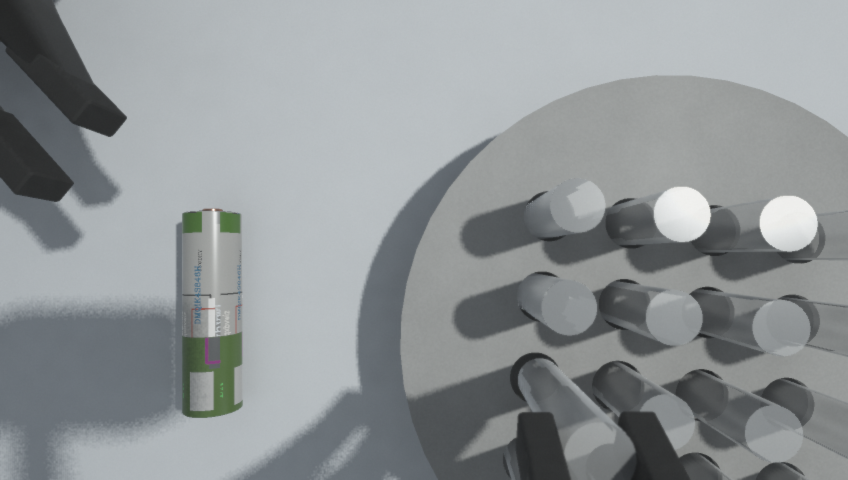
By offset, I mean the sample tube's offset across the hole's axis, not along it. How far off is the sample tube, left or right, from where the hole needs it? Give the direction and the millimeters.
1 mm right
